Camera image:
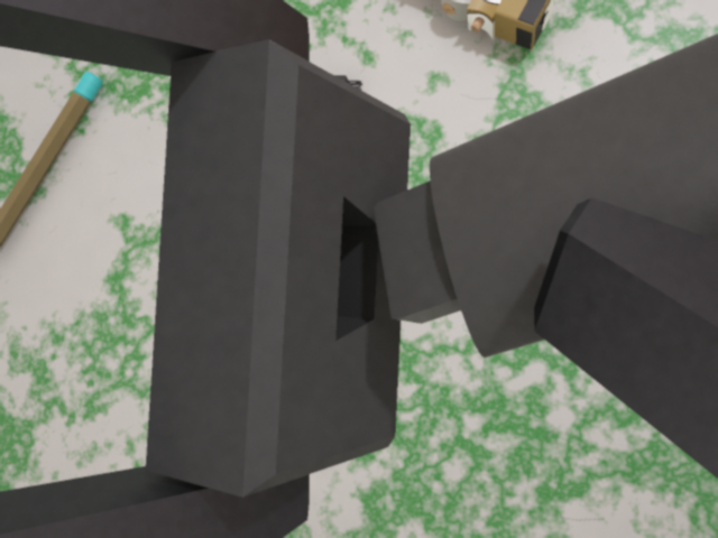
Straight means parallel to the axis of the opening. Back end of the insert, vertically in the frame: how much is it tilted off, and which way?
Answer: 21°, up
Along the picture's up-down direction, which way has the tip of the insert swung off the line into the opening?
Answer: Downward
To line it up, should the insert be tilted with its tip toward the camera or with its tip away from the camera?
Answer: Tilt it 9° with its tip away from the camera.
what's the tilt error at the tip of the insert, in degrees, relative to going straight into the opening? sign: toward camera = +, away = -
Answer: +9°
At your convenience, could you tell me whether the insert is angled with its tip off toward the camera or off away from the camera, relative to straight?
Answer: Toward
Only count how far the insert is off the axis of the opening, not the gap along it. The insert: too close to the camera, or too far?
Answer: Too far
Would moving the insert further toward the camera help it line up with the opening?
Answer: Yes
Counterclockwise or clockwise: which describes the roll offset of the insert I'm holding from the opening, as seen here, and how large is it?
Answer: Clockwise, 20°.
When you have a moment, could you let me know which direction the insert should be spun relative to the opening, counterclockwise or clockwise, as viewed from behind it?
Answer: Counterclockwise
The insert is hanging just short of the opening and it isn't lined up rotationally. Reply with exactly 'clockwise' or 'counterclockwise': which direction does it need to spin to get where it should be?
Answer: counterclockwise
